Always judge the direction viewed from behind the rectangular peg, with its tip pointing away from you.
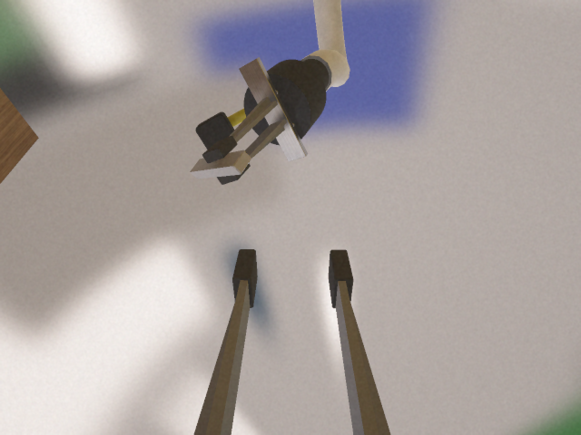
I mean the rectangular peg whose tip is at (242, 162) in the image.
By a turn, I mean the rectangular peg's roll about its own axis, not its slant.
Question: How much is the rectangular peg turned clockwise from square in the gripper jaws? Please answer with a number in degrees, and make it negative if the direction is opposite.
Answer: 15
